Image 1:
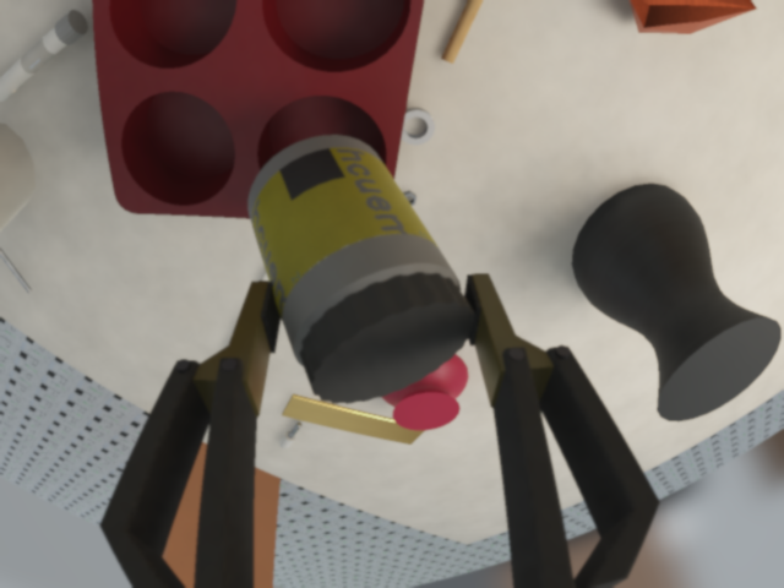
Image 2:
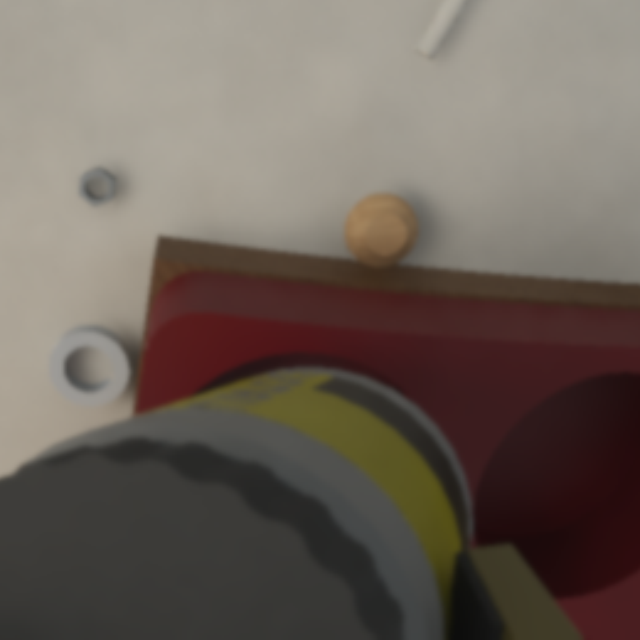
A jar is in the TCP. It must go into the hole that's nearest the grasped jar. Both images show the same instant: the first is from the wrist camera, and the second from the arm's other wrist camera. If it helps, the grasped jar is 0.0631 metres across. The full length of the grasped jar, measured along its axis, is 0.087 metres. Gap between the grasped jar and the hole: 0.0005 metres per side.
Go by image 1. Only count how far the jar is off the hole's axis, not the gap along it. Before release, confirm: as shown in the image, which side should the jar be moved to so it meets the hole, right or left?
Left

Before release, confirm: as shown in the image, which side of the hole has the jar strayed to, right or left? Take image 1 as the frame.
Right

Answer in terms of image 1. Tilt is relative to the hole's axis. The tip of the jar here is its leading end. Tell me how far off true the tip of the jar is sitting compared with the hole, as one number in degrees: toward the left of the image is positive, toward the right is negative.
23°

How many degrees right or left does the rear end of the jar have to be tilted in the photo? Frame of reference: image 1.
23° left.

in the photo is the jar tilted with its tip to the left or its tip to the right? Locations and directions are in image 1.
left

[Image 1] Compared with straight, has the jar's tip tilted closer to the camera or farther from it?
Closer to the camera.

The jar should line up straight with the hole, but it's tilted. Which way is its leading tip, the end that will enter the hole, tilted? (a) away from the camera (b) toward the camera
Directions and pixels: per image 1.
b

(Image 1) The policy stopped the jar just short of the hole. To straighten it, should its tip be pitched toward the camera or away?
Its tip should be pitched away from the camera.

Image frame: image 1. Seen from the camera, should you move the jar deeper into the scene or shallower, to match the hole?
Shallower
